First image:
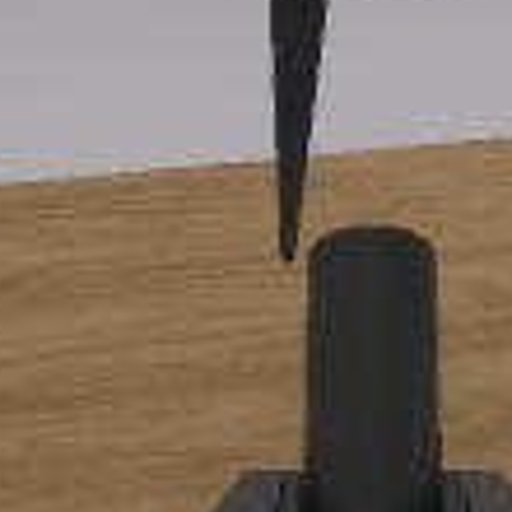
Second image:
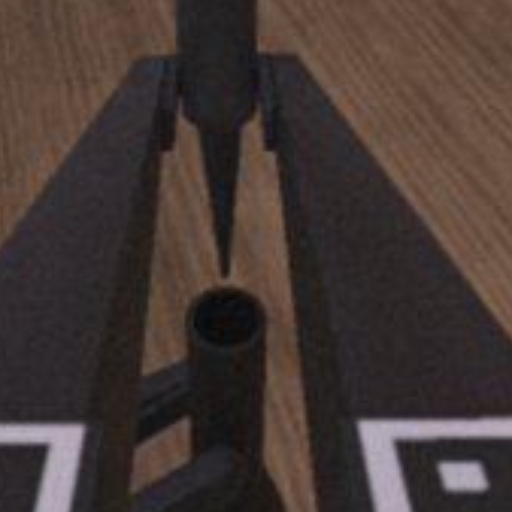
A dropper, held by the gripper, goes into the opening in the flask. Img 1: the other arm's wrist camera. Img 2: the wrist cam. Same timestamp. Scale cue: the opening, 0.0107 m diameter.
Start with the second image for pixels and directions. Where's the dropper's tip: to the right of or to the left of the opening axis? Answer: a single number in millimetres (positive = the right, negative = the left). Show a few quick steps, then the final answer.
Leading end at [224, 275], opening at [226, 319]
Gap along the axis ≈ 0.2 mm
Pushed straight in, it lands at [224, 276]
Its miss has a component of 1.2 px to the left
Scale that way ≈ 6.08 px/mm
Offset = 1.2 / 6.08 = 0.2 mm
So: -0.2

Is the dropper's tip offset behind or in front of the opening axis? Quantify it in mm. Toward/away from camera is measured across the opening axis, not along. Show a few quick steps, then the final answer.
The second image: leading end at [224, 275], opening at [226, 319]
The first image: leading end at [287, 259], opening at [372, 257]
Let g be the gap along the axis, d the offset away from the second image's camera, and s the offset to the right in the second image
s ≈ -0.2 mm
In the second image it looks 7.0 mm out along the axis: 0.61 g + 0.79 d = 7.0
In the first image it looks -0.2 mm out along the axis: 0.88 g - 0.05 d - 0.48 s = -0.2
Solving: g = 0.2 mm, d = 8.7 mm
So: behind, 8.7 mm
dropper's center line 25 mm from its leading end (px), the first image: [296, 54]
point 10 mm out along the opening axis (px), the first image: [372, 173]
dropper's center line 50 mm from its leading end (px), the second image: [217, 47]
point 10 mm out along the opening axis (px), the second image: [226, 278]
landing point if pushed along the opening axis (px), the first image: [287, 260]
